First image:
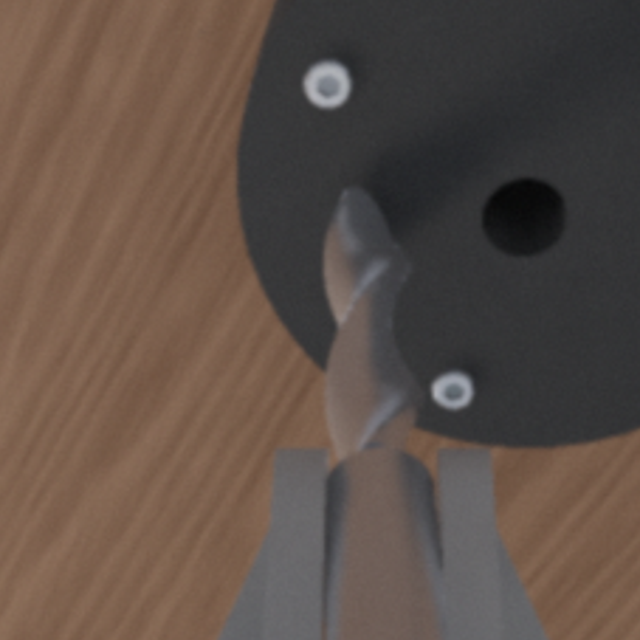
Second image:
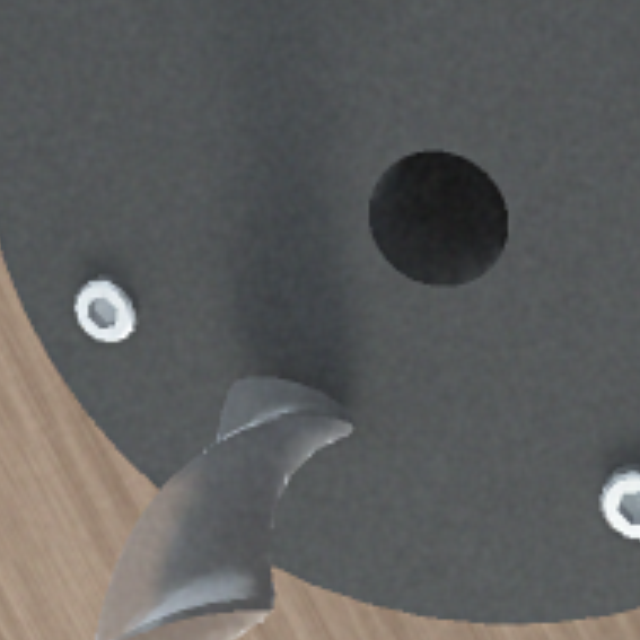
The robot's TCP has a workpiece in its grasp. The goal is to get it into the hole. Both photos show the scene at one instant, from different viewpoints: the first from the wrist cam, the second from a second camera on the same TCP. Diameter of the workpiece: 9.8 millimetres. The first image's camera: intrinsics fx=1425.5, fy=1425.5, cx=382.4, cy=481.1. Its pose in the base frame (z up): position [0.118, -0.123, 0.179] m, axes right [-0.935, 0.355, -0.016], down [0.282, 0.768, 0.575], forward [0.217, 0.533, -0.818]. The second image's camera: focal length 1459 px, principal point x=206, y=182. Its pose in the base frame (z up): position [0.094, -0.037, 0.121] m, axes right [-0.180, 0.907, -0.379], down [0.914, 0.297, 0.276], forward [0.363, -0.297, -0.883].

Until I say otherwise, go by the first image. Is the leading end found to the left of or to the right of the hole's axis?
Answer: left
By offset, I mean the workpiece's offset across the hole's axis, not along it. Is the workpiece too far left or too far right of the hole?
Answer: left
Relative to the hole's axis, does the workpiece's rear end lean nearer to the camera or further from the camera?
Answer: further
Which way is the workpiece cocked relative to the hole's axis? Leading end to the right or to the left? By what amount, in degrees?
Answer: left, 2.7 degrees
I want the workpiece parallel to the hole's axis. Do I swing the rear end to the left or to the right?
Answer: left
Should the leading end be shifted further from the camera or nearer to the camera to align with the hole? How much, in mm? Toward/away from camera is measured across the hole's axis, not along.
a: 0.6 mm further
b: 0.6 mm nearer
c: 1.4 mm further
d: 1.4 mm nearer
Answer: c
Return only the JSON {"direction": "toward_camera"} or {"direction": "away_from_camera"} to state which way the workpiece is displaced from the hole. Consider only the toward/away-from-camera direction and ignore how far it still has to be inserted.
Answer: {"direction": "toward_camera"}
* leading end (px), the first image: x=365, y=222
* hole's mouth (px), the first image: x=524, y=218
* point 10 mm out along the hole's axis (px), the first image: x=530, y=256
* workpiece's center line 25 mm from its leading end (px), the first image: x=372, y=344
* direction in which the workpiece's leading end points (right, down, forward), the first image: [-0.04, -0.64, 0.77]
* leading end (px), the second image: x=291, y=408
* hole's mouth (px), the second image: x=437, y=219
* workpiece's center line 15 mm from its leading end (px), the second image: x=237, y=505
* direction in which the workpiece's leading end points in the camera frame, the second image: [0.29, -0.28, 0.91]
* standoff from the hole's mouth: 1.8 mm
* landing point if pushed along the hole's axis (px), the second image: x=298, y=398
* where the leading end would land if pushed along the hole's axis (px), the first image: x=366, y=215
